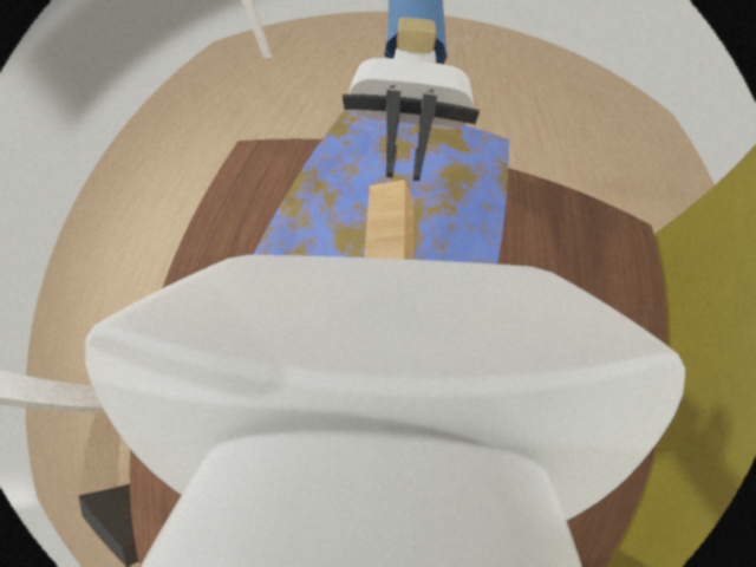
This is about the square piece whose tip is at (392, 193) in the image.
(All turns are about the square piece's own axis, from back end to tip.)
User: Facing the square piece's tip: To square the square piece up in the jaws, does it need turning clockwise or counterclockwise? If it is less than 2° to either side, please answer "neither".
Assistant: counterclockwise
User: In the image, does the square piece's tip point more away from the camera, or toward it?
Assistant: away
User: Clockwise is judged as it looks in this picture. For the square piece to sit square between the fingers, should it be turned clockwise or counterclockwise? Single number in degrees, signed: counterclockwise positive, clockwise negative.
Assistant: -18
